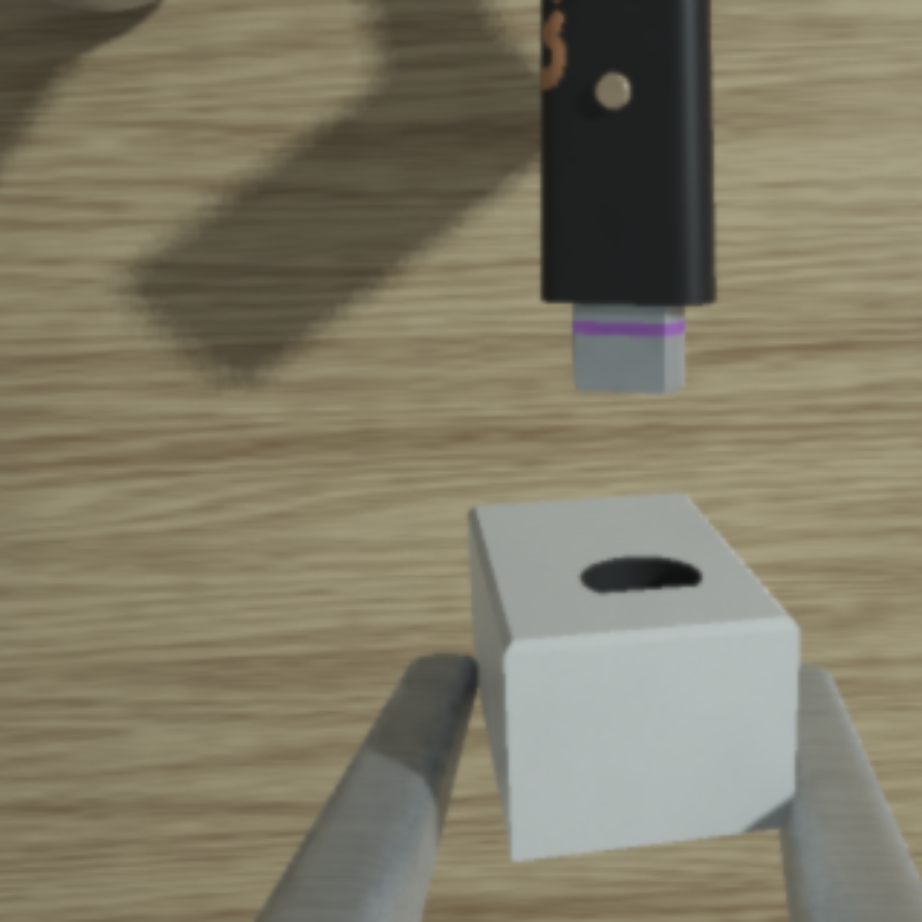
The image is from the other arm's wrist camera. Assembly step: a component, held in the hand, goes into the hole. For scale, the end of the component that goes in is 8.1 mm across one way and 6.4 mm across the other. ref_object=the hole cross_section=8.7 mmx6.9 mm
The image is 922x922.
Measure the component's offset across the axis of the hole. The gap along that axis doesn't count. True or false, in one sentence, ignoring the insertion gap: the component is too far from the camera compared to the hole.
True, it is too far from the camera.
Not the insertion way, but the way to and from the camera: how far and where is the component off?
1.2 mm too far from the camera
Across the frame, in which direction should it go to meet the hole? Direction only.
right
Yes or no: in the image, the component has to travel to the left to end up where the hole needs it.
No
